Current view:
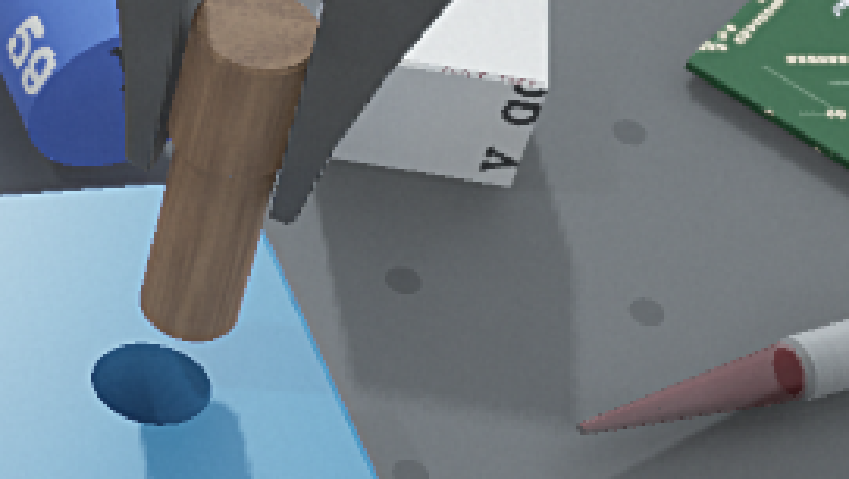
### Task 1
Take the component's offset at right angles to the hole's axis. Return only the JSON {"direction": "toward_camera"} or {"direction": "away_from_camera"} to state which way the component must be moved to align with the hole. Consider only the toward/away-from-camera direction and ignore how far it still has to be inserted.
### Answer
{"direction": "toward_camera"}
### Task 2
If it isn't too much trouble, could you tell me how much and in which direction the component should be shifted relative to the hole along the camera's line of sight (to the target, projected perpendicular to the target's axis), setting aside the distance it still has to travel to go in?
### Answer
5 mm toward the camera
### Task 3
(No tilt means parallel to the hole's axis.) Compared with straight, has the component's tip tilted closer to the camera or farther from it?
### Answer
Farther from the camera.
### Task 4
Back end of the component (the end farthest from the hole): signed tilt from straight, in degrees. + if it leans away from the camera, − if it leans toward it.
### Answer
-5°
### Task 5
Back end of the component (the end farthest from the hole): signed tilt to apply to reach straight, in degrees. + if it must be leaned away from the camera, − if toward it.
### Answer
5°
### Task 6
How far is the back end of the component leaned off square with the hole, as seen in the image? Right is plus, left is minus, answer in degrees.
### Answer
2°
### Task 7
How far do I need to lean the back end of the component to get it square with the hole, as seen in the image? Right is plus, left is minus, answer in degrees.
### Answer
-2°
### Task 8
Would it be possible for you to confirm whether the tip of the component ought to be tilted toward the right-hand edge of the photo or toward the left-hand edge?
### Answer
It ought to be tilted toward the right-hand edge.
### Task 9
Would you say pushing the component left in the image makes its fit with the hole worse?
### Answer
No
